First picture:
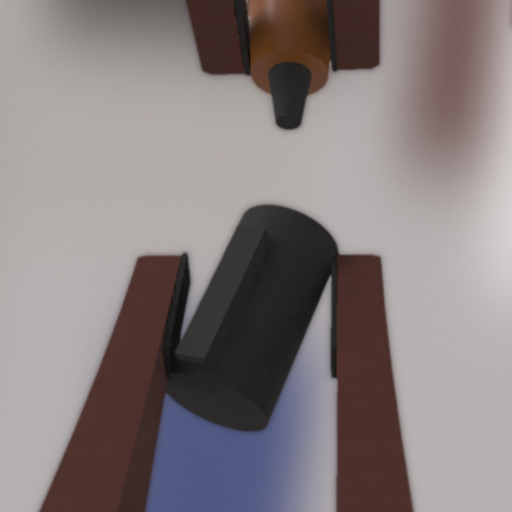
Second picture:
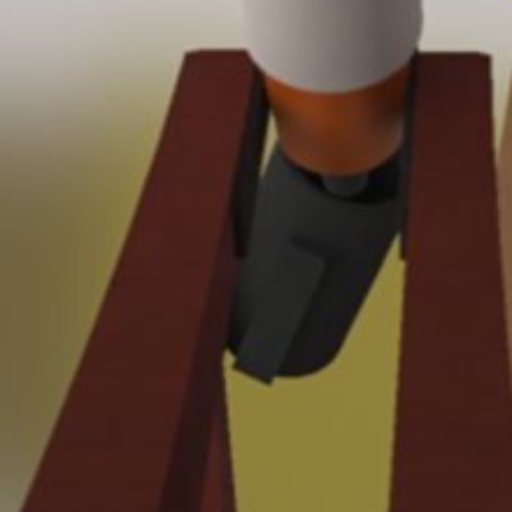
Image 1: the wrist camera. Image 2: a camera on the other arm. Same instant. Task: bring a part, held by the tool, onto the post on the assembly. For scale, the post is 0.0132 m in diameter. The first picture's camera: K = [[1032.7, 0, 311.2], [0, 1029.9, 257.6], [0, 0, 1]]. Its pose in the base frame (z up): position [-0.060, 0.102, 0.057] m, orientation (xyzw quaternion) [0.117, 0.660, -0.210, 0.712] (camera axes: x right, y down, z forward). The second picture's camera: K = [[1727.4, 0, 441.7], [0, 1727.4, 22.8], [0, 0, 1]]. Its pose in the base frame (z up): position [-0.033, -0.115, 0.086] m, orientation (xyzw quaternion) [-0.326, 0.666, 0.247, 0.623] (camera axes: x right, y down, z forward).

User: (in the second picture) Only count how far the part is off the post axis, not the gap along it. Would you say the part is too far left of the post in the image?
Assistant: No

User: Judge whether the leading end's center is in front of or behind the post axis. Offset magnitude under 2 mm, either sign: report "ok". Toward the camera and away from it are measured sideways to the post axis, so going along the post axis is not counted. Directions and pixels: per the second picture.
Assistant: behind

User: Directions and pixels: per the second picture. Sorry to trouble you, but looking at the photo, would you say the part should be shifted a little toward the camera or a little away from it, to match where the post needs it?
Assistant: toward

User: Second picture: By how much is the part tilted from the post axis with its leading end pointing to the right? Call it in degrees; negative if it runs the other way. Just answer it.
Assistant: 20

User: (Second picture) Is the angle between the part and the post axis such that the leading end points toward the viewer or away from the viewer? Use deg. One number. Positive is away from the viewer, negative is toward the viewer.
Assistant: 4

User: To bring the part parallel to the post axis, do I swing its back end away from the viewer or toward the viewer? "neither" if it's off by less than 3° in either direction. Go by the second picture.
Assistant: away
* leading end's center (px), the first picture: (290, 235)
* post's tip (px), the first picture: (288, 122)
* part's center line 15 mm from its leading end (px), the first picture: (253, 316)
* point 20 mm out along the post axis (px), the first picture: (285, 242)
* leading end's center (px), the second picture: (352, 153)
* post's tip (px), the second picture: (345, 180)
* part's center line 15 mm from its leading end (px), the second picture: (313, 242)
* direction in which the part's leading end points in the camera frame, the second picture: [0.32, -0.70, -0.64]
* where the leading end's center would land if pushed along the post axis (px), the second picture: (347, 79)
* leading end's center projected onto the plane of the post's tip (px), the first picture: (292, 168)
